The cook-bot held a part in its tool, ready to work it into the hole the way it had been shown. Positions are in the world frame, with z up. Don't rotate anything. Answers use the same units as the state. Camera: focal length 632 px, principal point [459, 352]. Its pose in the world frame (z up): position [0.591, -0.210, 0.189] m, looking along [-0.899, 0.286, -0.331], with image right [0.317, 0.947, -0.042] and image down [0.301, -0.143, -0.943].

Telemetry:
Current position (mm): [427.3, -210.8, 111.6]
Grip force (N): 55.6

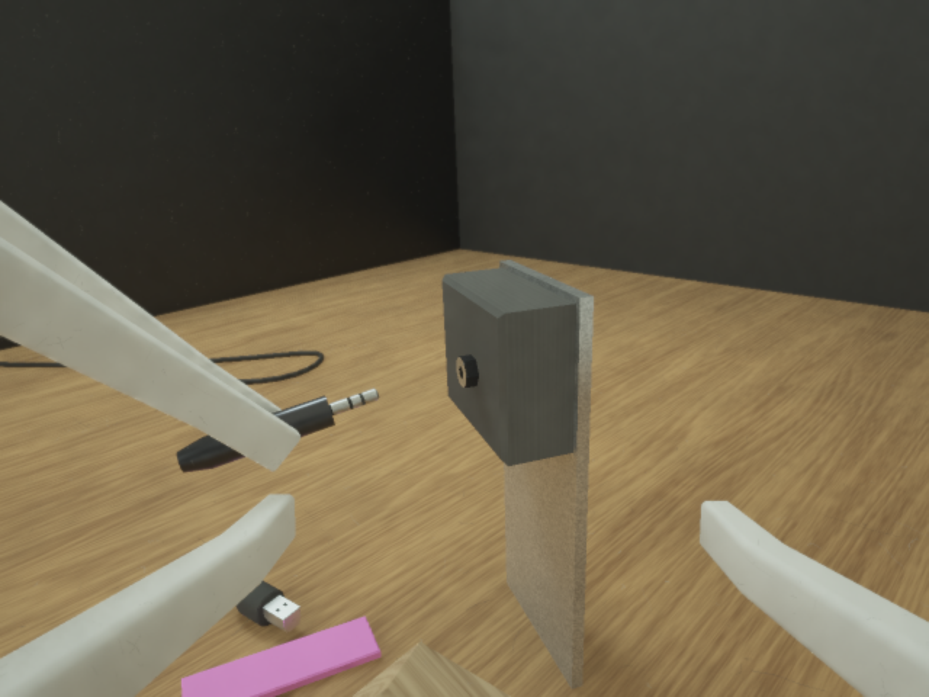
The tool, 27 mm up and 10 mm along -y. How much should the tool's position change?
[0.0, -10.0, 27.0]
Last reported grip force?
55.6 N
